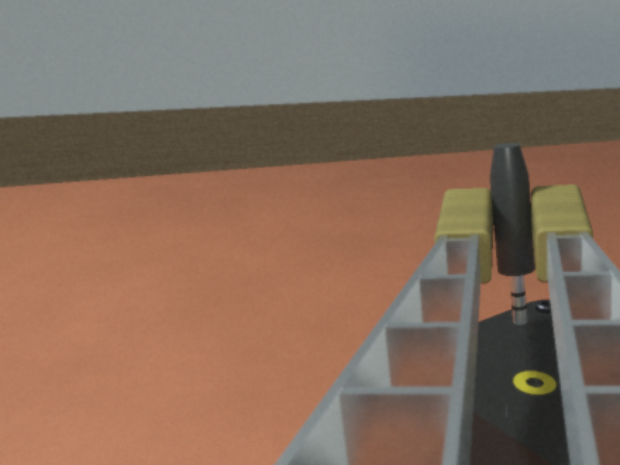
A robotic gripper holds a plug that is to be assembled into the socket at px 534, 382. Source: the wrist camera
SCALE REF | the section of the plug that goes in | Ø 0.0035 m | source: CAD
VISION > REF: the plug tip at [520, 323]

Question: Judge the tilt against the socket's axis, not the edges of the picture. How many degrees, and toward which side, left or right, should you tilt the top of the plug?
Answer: 8.2 degrees, right

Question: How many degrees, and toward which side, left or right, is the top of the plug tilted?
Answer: 8.2 degrees, left

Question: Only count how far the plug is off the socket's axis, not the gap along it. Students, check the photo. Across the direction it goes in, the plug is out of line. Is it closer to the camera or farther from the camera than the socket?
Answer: Farther

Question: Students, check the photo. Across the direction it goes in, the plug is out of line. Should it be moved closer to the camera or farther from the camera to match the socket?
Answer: Closer

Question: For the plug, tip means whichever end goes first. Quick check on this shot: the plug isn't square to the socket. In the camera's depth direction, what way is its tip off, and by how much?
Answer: Toward the camera, 2.3°

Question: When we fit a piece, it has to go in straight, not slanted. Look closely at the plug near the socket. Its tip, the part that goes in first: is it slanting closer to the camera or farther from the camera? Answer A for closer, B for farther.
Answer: A

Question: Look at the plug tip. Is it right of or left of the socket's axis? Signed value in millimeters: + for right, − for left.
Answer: -4.3
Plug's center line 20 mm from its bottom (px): [514, 245]
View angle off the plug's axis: 65.4 degrees
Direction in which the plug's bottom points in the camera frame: [0.11, 0.95, 0.29]
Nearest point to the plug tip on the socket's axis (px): [536, 365]
